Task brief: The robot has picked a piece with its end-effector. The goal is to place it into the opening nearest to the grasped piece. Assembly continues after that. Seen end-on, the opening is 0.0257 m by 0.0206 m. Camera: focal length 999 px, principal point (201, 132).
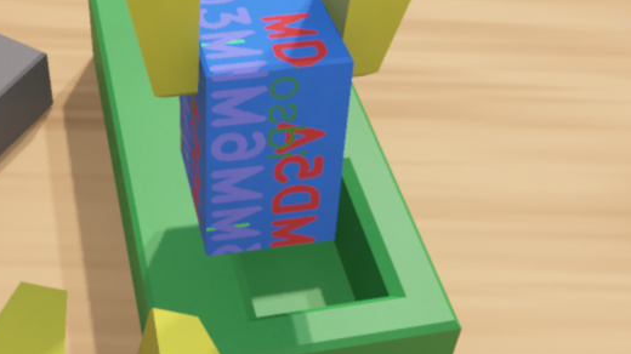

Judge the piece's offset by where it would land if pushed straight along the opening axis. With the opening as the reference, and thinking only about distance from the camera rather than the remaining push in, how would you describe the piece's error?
Closer to the camera than the target
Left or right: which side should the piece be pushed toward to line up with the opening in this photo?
right
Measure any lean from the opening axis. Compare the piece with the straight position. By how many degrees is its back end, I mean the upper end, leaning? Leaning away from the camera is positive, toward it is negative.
+6°
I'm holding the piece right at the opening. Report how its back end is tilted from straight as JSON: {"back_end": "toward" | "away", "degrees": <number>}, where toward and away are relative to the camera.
{"back_end": "away", "degrees": 6}
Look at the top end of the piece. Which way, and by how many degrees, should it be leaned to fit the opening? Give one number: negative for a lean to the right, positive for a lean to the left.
-2°
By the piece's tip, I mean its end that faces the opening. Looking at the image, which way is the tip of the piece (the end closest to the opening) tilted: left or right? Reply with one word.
right
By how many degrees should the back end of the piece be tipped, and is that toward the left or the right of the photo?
2°, toward the right.
